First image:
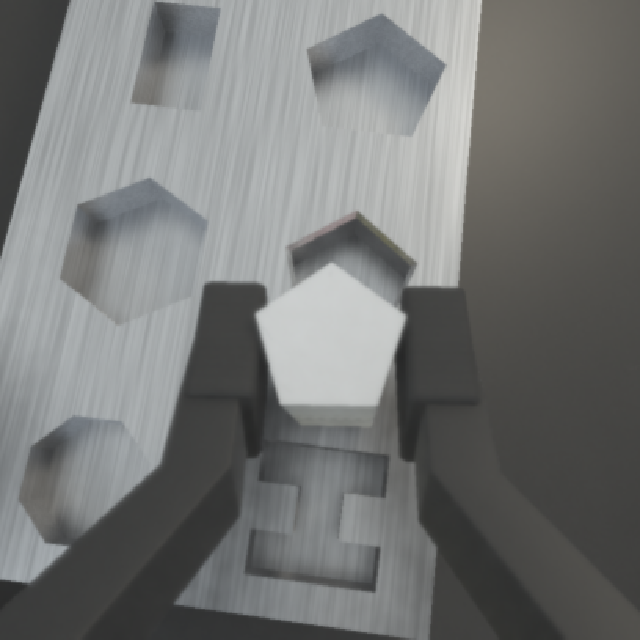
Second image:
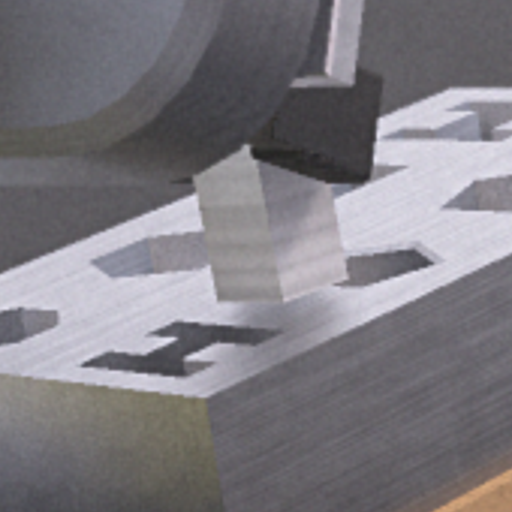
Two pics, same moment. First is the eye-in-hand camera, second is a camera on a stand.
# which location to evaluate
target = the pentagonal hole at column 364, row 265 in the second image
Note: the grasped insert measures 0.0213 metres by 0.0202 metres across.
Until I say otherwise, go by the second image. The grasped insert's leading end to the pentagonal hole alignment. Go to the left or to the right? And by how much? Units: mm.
Right, 14 mm
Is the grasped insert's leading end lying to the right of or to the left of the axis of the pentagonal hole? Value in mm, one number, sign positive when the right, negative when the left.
-14
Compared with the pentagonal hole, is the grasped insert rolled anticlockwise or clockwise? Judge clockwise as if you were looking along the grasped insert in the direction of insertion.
Anticlockwise
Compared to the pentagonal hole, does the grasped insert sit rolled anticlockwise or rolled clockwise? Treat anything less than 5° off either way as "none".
Anticlockwise
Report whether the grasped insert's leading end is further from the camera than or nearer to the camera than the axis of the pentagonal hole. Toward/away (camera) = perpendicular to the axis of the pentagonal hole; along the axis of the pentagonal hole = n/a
Nearer
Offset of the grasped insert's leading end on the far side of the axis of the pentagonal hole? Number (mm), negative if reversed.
-16
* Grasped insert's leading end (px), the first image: (337, 377)
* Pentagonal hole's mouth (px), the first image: (348, 276)
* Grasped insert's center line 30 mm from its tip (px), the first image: (332, 350)
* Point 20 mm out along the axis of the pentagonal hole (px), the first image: (351, 245)
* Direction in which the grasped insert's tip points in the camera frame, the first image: [0.04, 0.29, 0.96]
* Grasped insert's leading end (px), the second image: (282, 285)
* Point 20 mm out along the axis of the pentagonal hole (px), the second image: (347, 150)
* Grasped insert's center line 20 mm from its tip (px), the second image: (260, 168)
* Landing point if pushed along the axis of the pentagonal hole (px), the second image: (284, 302)
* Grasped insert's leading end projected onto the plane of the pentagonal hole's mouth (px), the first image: (337, 379)
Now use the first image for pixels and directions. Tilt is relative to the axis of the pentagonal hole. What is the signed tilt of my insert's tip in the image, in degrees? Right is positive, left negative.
2°
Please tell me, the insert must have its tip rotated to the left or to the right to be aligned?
To the left.
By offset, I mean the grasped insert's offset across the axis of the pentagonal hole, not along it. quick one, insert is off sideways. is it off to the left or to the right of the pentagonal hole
to the left
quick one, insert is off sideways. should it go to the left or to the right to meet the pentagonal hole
to the right
